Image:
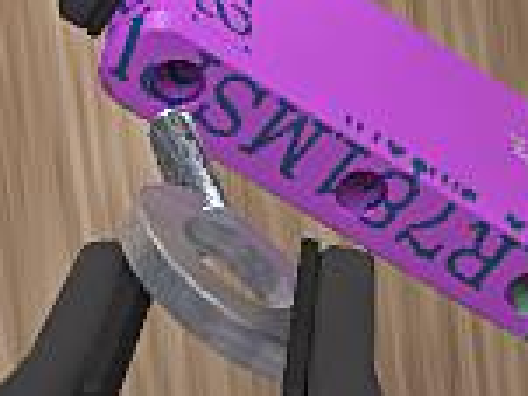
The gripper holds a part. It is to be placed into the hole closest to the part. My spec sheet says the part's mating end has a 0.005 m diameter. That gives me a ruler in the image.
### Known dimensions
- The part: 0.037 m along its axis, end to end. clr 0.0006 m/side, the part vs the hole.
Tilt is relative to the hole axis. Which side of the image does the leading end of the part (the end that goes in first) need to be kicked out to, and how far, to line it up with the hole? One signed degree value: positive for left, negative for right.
-14°
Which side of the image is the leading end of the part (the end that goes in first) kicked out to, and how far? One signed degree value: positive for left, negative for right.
14°
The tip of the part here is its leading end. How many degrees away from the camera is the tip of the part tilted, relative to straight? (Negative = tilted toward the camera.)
12°
